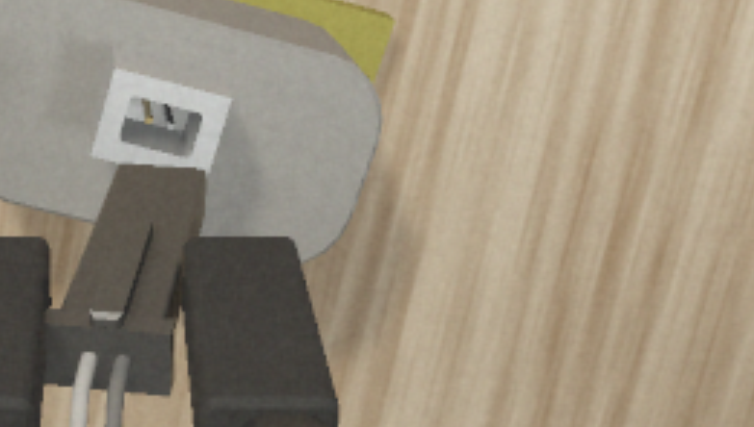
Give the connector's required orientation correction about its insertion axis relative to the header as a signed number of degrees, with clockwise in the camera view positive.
15°
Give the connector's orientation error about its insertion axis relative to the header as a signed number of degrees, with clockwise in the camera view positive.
-15°
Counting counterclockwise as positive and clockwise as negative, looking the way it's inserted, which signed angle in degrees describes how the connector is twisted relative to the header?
15°
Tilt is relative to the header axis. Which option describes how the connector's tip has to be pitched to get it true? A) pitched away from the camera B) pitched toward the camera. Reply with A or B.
A
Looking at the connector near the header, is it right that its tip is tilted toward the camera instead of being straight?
Yes
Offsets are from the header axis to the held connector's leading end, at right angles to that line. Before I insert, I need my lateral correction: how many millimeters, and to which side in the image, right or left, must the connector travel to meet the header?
1.1 mm, right
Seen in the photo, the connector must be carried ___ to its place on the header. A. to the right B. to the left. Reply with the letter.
A
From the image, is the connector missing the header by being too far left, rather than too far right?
Yes
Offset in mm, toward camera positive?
2.4 mm
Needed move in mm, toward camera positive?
-2.4 mm
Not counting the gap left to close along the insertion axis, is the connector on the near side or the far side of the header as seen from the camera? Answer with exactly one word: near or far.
near
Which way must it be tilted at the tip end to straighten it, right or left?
left
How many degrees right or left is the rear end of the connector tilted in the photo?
13° left.
